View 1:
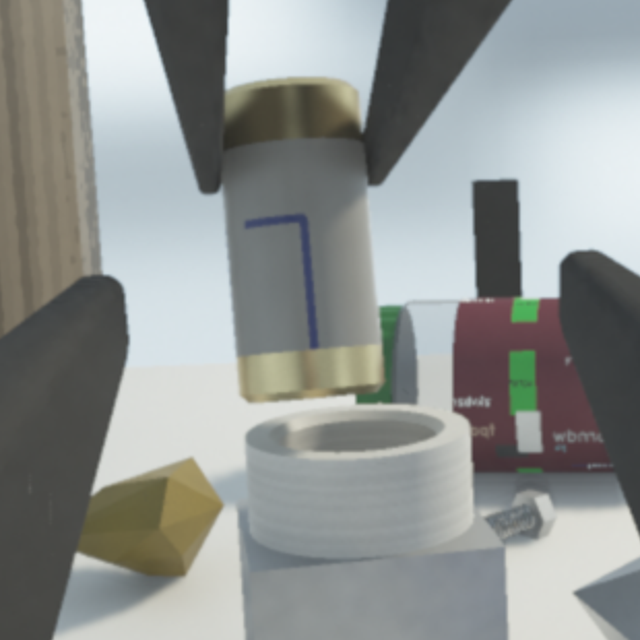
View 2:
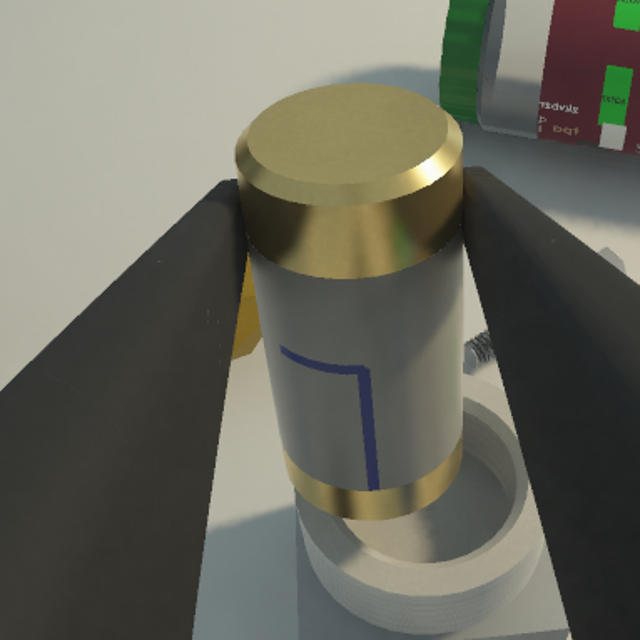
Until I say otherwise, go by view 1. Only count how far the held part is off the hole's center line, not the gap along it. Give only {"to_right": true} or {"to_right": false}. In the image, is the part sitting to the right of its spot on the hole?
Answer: {"to_right": false}
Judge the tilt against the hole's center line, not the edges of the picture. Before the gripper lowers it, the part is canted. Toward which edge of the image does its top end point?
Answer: Left
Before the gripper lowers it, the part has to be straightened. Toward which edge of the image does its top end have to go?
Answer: Right
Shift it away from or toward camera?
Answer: Away
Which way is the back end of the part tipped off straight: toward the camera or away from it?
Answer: The back end is tipped away from the camera.
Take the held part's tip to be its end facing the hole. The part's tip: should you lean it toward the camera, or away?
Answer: away
